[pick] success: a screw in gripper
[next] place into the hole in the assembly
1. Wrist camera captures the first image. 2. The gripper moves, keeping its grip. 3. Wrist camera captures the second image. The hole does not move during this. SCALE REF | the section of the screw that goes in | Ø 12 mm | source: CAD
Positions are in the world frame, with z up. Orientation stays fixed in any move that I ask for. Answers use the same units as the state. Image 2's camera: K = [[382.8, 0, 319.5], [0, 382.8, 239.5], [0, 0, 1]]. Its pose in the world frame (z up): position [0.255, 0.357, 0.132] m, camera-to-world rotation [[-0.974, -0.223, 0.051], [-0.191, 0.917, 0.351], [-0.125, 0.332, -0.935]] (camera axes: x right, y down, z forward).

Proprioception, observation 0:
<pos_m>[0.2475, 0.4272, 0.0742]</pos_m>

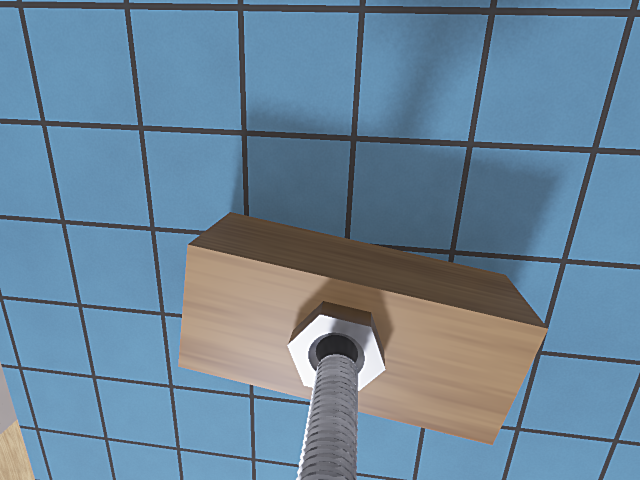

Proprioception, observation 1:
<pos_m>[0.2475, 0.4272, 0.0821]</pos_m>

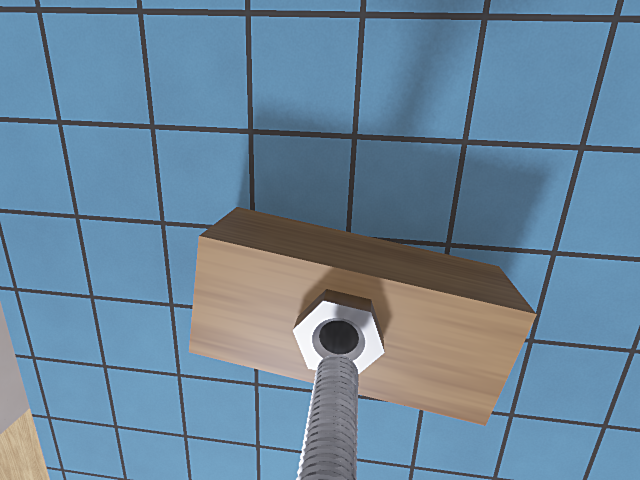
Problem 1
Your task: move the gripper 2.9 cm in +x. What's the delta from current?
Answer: [0.0290, 0.0000, 0.0000]

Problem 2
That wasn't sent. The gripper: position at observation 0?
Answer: [0.2475, 0.4272, 0.0742]
